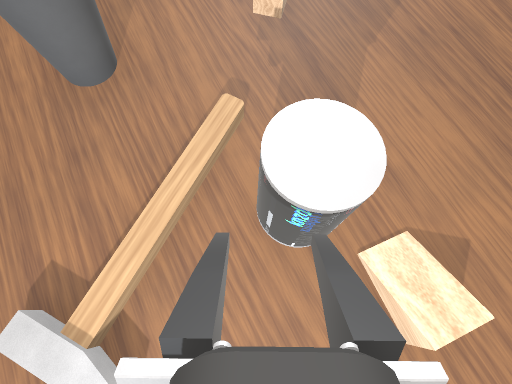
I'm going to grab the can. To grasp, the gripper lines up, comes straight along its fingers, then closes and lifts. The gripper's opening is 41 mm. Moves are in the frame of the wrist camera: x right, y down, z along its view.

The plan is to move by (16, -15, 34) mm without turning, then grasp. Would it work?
No
